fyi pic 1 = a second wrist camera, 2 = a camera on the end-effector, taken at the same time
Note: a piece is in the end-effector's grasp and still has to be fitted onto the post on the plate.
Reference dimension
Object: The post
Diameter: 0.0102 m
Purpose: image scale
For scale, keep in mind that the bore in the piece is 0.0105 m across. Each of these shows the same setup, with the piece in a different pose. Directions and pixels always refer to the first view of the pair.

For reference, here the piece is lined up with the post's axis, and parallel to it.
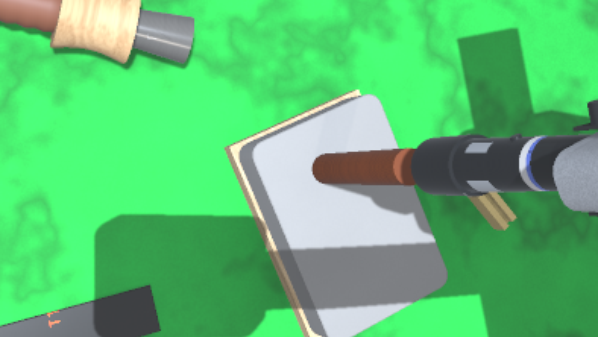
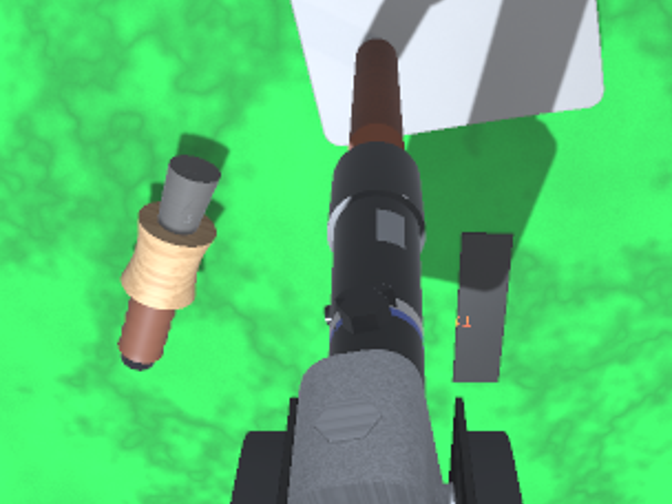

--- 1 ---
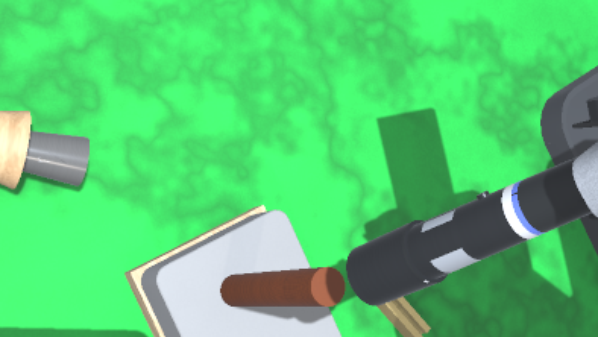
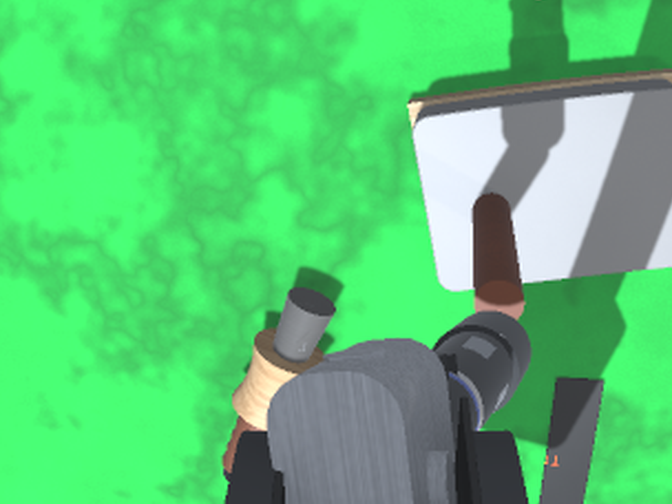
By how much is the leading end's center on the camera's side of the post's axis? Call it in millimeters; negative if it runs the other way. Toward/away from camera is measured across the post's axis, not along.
0.6
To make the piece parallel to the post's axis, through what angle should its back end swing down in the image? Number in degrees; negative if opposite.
14.5
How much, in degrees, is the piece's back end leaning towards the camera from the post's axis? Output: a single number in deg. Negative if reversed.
-14.4
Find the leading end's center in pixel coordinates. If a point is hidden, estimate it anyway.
(368,276)
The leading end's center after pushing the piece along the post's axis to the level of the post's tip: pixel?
(325,278)
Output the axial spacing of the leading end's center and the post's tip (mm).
20.4 mm
